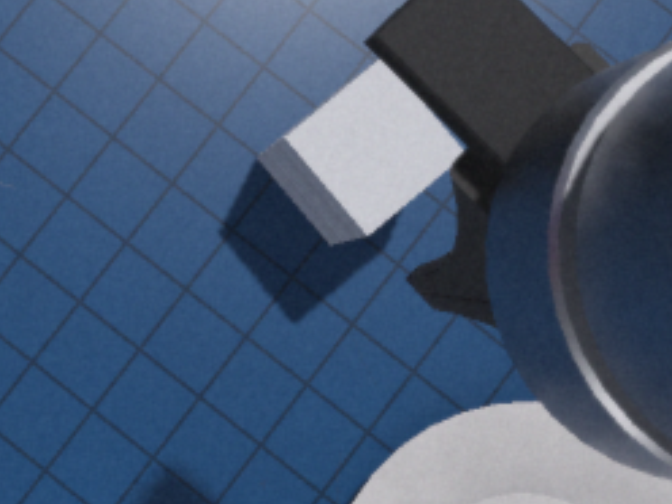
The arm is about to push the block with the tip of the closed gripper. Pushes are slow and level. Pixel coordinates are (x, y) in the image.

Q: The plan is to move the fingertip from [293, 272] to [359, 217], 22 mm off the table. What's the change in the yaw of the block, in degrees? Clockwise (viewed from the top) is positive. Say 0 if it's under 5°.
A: -17
